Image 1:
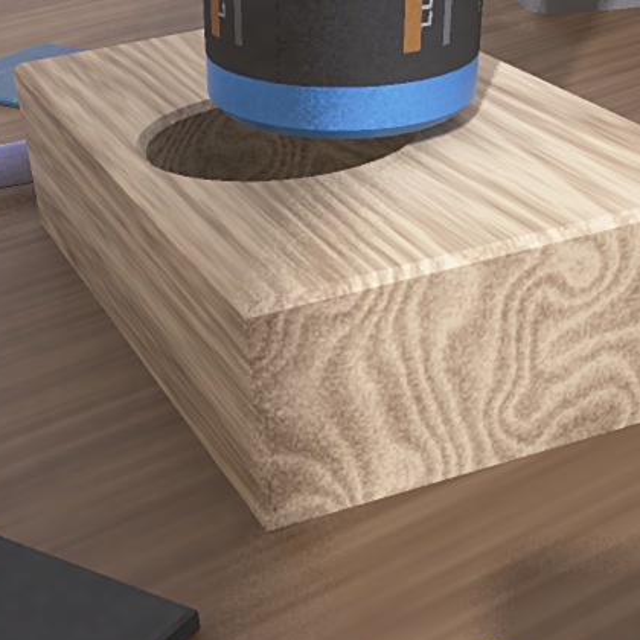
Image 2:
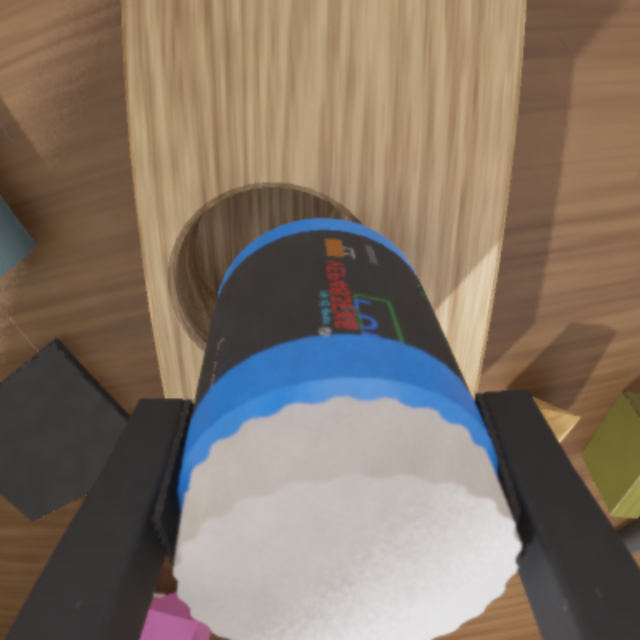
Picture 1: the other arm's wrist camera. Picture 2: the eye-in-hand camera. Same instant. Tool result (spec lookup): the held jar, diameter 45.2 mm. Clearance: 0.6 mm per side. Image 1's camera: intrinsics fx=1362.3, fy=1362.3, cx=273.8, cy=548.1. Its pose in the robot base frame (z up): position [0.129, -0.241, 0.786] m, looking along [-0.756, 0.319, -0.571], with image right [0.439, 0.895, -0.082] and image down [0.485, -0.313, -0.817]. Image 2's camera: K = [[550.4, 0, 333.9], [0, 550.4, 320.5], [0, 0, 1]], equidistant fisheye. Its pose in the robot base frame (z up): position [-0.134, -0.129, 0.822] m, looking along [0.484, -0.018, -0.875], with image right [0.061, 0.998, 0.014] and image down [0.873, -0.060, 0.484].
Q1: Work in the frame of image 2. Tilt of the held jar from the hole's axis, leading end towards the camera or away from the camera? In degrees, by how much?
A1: Towards, 1°
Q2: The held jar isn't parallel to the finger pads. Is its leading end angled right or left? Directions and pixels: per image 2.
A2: Left
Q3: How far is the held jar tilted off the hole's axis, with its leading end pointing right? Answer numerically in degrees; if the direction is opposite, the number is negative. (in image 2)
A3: -4
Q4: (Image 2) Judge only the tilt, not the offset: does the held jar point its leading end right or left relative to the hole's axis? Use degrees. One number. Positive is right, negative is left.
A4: -4
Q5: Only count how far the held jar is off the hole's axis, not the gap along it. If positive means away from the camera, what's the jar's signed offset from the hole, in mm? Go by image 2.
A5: +2 mm
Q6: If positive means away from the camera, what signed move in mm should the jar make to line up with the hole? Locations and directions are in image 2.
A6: -2 mm
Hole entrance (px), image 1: x=279, y=129
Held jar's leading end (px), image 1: x=341, y=98
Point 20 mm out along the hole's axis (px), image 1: x=269, y=7
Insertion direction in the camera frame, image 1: [0.08, 0.82, 0.57]
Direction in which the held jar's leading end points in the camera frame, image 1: [0.01, 0.82, 0.58]
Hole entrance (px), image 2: x=274, y=289
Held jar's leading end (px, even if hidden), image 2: x=320, y=312
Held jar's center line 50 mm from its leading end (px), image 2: x=338, y=482
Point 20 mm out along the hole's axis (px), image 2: x=265, y=334
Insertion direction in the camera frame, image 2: [-0.01, -0.48, 0.88]
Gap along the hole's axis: 0.004 m
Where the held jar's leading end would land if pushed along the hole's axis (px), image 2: x=320, y=303
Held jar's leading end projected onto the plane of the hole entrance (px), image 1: x=342, y=123
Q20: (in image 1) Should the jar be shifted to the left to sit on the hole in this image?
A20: Yes
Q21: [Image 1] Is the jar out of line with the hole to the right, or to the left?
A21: right
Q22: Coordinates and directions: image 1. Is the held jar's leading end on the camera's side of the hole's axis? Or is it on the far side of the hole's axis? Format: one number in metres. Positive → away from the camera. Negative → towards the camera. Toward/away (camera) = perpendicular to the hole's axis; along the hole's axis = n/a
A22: 0.001
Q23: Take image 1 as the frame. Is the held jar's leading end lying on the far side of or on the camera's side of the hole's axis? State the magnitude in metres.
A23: Far side, 0.001 m
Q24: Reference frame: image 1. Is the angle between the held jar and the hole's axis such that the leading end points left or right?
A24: Left
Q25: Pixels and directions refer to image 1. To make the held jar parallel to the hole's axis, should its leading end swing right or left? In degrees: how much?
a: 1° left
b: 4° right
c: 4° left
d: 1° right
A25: b
